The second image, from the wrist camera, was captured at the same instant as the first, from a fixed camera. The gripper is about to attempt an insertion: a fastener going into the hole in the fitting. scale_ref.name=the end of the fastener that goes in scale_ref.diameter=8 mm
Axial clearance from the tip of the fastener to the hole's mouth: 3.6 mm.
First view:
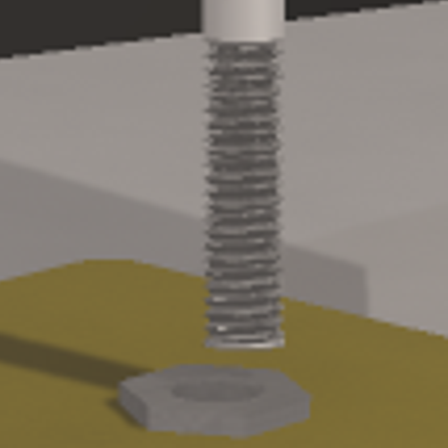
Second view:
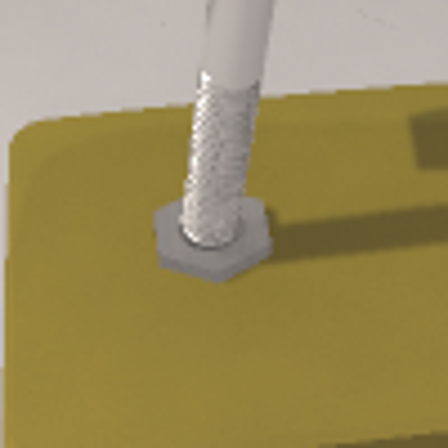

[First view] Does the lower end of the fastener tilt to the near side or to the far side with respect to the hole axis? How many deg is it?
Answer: 10 degrees to the near side

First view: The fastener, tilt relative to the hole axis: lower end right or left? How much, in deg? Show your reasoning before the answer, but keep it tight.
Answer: Lower end at (244, 345)
30 mm back along its center line: (244, 27)
If it were straight, that would be at (250, 34)
The difference has a component of 6.2 px left
At about 10.71 px/mm, that's 6.2 / 10.71 = 0.6 mm
Its rear end leans asin(0.6 / 30) = 1° that way, so its lower end points right
So: 1 degree right

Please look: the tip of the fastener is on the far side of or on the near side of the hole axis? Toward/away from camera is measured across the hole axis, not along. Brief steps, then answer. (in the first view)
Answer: The first view: lower end at (244, 345), hole at (215, 388)
The second view: lower end at (209, 225), hole at (211, 227)
Let g be the gap along the axis, d the offset away from the first view's camera, and s the offset to the right in the first view
s ≈ 2.7 mm
In the first view it looks 4.1 mm out along the axis: 0.96 g + 0.27 d = 4.1
In the second view it looks -0.2 mm across the axis (right is positive): 0.71 d - 0.7 s = -0.2
Solving: g = 3.6 mm, d = 2.4 mm
So: far side
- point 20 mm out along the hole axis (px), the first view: (218, 182)
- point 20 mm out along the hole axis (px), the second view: (204, 115)
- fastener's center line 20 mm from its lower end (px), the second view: (224, 120)
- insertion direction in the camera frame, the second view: [0.03, 0.68, 0.73]
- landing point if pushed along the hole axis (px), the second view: (210, 244)
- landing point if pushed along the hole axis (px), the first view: (243, 382)

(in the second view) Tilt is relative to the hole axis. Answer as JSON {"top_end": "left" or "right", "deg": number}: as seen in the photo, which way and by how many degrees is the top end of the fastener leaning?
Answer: {"top_end": "right", "deg": 8}

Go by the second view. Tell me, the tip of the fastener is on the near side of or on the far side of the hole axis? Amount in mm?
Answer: 3.5 mm to the near side
